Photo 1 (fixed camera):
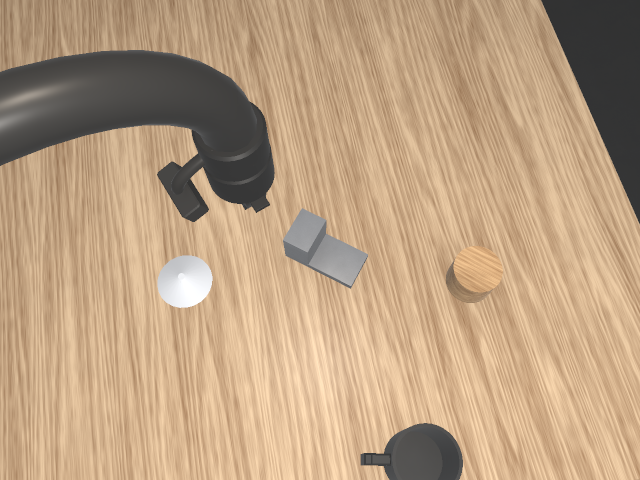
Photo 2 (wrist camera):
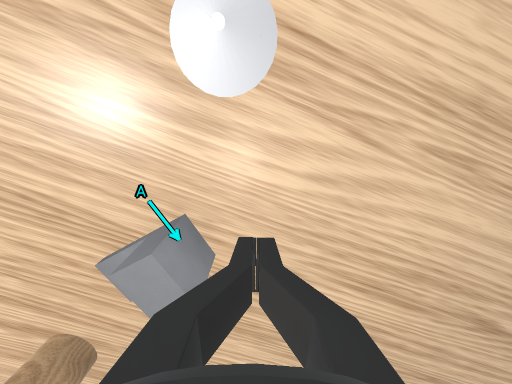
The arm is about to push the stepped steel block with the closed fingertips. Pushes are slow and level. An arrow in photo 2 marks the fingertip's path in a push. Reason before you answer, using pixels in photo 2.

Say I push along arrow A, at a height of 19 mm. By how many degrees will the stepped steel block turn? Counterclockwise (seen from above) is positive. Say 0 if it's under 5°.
Center of mass: (163, 264)
Path: (149, 202) to (178, 238)
Looking along the push, its line passes 23 mm left of the center of mass.
Pushing on the left turns it clockwise.
Answer: -25
